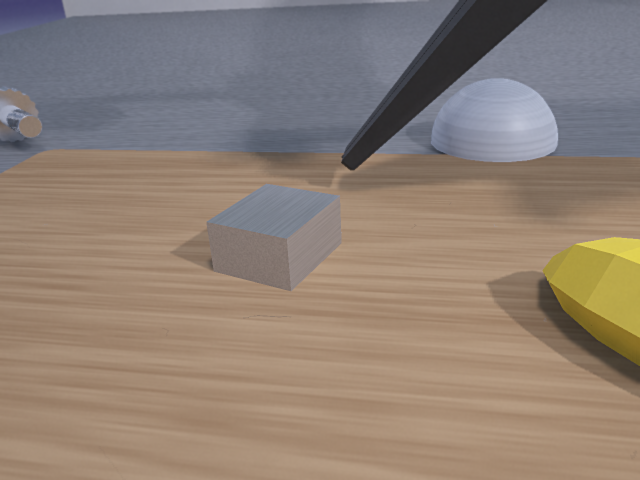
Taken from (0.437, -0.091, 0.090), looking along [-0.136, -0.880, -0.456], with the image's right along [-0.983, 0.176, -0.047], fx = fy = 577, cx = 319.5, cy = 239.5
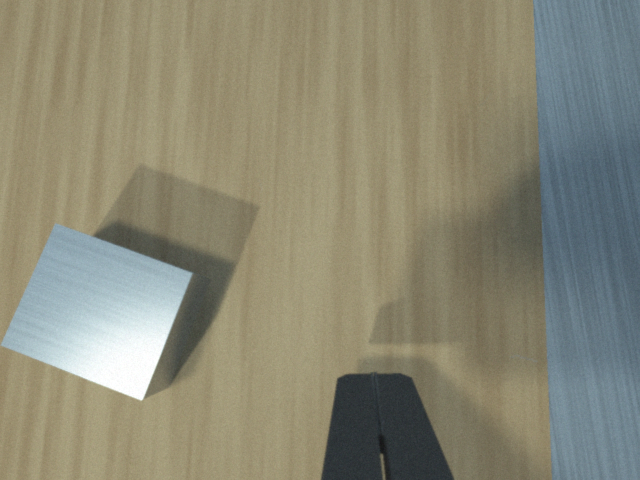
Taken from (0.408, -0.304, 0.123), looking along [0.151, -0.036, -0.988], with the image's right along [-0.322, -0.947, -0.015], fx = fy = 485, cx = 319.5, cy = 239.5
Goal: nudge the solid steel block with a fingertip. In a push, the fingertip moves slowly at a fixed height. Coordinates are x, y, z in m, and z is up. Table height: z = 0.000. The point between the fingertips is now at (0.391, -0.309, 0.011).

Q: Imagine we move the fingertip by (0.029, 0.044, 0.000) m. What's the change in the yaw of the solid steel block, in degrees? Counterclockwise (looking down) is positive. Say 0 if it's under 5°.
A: 0

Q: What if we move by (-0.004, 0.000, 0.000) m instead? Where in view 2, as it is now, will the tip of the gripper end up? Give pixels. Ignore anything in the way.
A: (379, 400)
